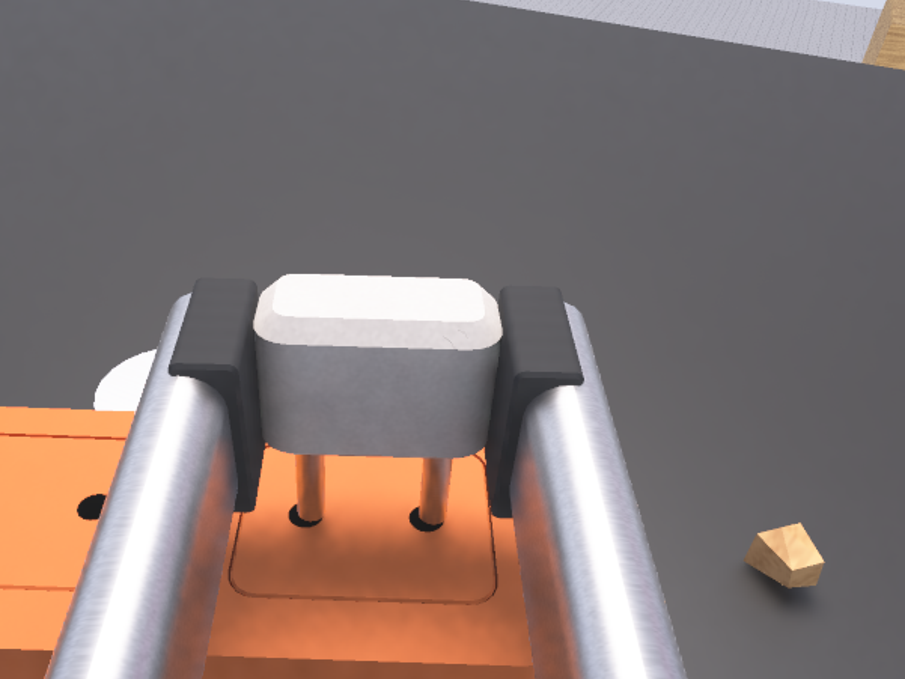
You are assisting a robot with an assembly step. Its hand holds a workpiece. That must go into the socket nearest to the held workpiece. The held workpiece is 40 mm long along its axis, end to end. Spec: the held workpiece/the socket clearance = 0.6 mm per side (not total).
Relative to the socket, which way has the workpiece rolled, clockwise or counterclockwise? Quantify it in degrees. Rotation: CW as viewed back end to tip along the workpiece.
counterclockwise, 1°
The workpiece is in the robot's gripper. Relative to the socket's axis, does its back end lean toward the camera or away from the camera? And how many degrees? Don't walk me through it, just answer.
away, 2°
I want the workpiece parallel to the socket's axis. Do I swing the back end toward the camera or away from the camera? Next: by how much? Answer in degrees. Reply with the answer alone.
toward, 2°
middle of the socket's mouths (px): [366, 516]
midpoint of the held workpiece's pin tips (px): [372, 514]
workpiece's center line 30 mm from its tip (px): [377, 359]
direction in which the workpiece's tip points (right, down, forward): [-0.03, 0.79, 0.61]
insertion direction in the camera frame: [-0.03, 0.77, 0.64]
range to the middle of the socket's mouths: 13.1 cm
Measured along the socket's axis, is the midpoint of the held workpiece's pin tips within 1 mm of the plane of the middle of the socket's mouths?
yes
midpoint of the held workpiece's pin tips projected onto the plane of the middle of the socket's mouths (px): [372, 516]
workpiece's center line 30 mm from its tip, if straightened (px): [376, 365]
